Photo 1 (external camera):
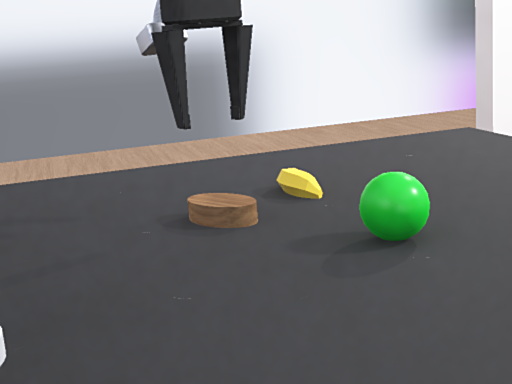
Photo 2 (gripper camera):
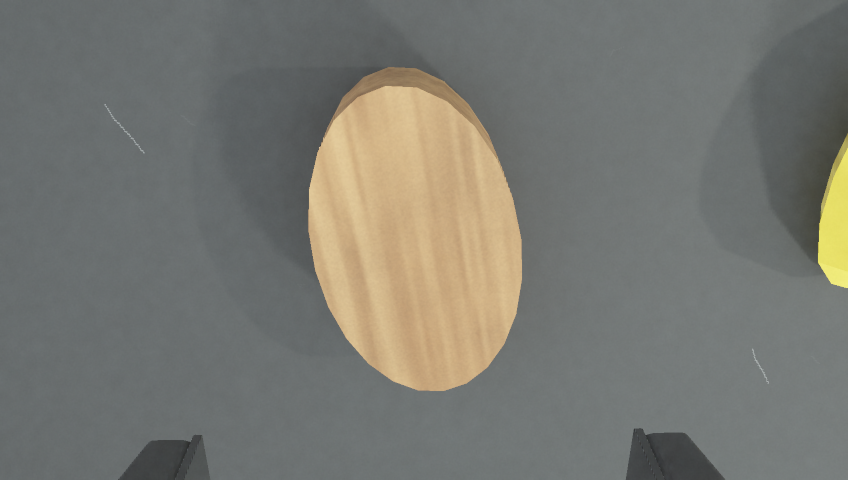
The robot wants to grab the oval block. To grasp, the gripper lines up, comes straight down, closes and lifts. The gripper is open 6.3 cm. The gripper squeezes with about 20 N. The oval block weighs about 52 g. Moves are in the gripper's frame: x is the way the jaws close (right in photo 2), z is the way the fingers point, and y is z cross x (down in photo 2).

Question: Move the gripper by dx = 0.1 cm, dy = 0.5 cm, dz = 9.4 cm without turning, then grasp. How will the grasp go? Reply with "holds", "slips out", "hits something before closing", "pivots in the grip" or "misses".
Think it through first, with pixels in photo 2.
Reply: Open fingertips: (306, 237) and (533, 235)
Their height above the table: 1.1 cm
Way in: clear.
The fingers overlap it by 1.1 cm from their tips.
Width at the pads: 5.5 cm
Once gripped, the pads press on it head-on.
Weight: about 52 g
Center of mass: (417, 236), 0.1 cm horizontally from the middle of where it's gripped
The pads can hold that.
Answer: holds

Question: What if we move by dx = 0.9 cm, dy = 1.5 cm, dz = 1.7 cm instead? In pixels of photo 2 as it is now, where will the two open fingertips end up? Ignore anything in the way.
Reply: (296, 464) and (639, 459)

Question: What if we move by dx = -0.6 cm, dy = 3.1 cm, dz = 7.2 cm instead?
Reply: (274, 362) and (511, 359)

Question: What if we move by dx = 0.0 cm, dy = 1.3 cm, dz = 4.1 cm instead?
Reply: (269, 377) and (565, 373)
